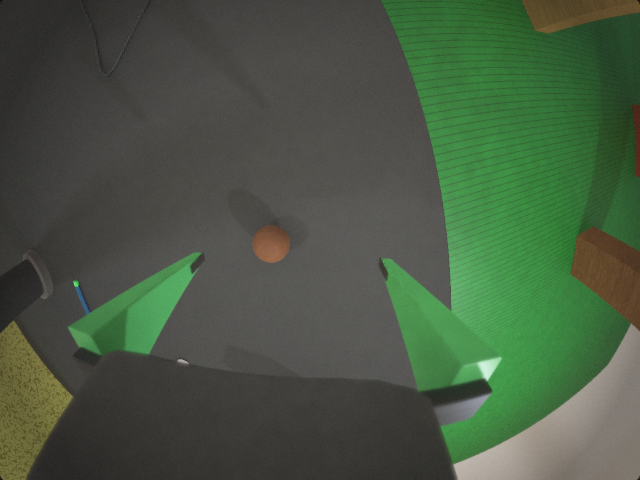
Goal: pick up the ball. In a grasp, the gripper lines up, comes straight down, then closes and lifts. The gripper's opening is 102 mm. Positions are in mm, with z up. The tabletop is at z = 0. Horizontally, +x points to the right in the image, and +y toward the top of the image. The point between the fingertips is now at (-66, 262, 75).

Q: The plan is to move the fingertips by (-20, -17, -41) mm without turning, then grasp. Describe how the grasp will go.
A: The fingers miss it, and close on air.
